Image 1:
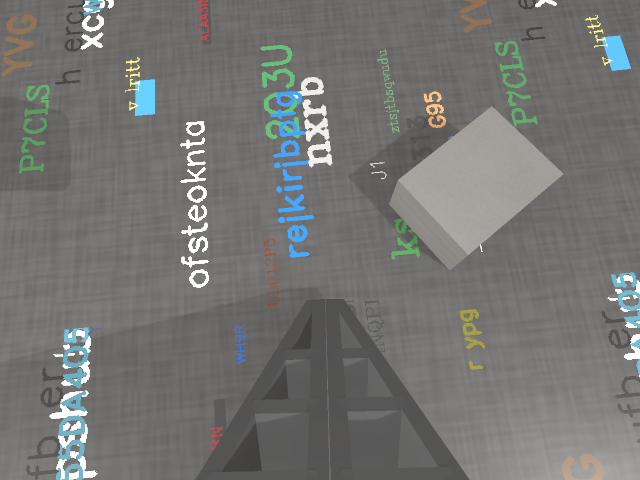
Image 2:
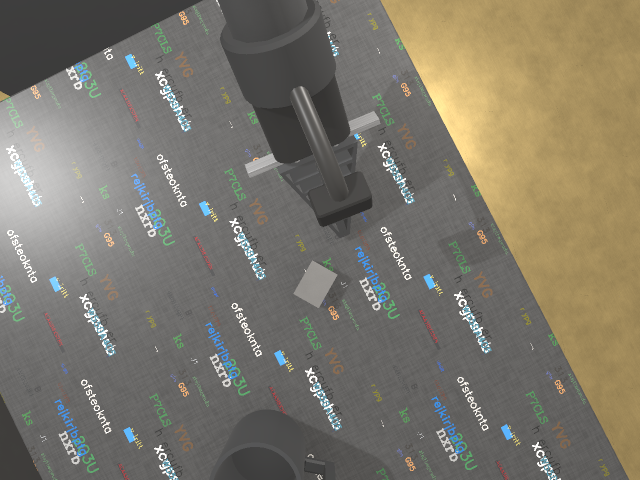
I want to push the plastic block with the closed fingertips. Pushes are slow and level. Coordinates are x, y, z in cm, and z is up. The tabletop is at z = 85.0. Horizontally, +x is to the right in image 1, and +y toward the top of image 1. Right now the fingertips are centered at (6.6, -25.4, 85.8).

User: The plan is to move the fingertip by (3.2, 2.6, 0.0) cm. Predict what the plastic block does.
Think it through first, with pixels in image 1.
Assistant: The push goes from (325, 311) to (434, 221).
In image 1, it goes mostly right.
The center of mass is at (470, 190).
The push's line passes through the center of mass.
Pushing right, through the center of mass, slides it with almost no turn.
Answer: It slides along with almost no turn.
